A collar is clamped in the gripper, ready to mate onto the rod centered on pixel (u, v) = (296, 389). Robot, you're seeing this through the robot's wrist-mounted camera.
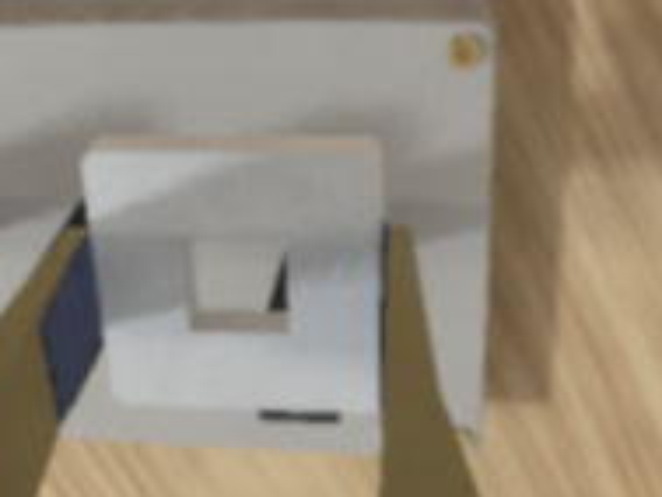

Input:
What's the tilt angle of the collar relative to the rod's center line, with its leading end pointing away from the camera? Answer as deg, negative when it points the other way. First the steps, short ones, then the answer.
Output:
Leading end at [243, 266]
10 mm back along its center line: [231, 301]
If it were straight, that would be at [230, 303]
The difference has a component of 2.9 px nearer to the camera
At about 6.45 px/mm, that's 2.9 / 6.45 = 0.4 mm
Its rear end leans asin(0.4 / 10) = 2° that way, so its leading end points further from the camera
Answer: 2
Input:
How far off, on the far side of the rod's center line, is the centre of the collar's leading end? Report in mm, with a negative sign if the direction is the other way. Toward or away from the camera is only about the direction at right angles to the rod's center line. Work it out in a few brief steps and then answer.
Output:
Leading end at [243, 266], rod at [296, 389]
Gap along the axis ≈ 3.1 mm
Pushed straight on, it lands at [247, 255]
Its miss has a component of 115.2 px nearer to the camera
Scale that way ≈ 5.76 px/mm
Offset = 115.2 / 5.76 = 20.0 mm
Answer: -20.0
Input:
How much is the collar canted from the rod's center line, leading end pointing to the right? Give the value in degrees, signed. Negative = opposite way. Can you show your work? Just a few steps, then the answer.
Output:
Leading end at [243, 266]
10 mm back along its center line: [231, 301]
If it were straight, that would be at [230, 303]
The difference has a component of 0.2 px to the right
At about 7.7 px/mm, that's 0.2 / 7.7 = 0.0 mm
Its rear end leans asin(0.0 / 10) = 0° that way
Answer: 0
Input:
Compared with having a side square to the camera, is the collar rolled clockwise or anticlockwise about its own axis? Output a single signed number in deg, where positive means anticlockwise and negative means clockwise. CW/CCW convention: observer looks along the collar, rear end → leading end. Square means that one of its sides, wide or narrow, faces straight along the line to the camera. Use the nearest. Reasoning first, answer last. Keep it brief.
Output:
Across its leading end, its midline runs from [109, 263] to [383, 268]
Square to the camera, that would run from [113, 218] to [374, 313]
So it's rolled about 21° anticlockwise
Answer: 21
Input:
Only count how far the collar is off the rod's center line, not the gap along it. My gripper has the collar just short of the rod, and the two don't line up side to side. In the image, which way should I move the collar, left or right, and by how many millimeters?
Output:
Right, 12.2 mm
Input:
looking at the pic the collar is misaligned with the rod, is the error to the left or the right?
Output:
to the left
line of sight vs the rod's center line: 36°
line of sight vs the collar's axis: 29°
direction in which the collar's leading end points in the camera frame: [0.09, -0.42, 0.90]
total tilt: 3°
